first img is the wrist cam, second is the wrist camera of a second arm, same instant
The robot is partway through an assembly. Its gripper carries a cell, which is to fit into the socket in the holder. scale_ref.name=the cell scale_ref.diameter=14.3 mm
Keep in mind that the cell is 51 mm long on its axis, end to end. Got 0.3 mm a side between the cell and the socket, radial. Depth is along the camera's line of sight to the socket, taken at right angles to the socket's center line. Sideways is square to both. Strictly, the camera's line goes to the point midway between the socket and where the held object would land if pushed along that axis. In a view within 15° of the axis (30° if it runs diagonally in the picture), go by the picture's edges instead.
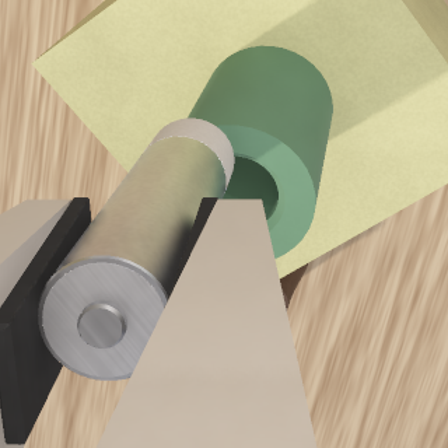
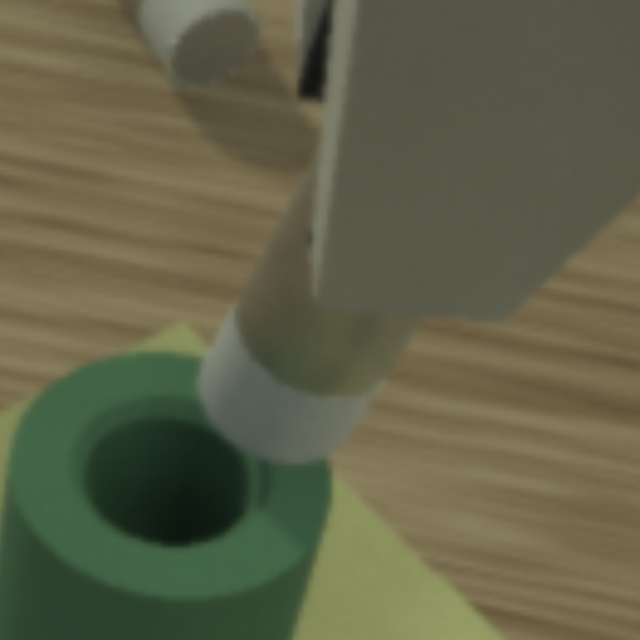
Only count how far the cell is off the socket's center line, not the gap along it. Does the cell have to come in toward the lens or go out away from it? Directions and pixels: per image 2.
in
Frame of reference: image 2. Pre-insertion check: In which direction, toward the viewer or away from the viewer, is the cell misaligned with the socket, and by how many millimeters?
Away from the viewer, 8.1 mm
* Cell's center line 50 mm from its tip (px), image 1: (104, 321)
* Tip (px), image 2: (275, 399)
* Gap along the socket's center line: 2.9 mm
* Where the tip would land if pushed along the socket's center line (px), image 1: (196, 150)
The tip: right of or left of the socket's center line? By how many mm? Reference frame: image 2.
Right, 7.5 mm
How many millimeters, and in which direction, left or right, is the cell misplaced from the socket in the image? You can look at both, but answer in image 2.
7.5 mm, right
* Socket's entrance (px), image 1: (235, 197)
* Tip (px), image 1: (191, 158)
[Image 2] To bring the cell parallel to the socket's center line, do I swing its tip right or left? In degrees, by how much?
Right, 11°
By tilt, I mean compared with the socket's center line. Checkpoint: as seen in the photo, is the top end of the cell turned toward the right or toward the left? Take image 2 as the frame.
right
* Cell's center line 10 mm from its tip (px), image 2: (315, 331)
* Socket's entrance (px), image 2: (170, 471)
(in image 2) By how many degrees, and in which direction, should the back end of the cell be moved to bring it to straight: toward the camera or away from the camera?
2°, away from the camera
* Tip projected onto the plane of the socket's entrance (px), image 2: (269, 421)
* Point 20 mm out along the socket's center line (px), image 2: (203, 316)
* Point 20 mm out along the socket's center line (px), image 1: (208, 270)
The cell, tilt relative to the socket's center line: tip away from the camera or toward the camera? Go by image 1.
Away
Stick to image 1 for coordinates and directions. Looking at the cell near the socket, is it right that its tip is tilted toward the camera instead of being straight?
No
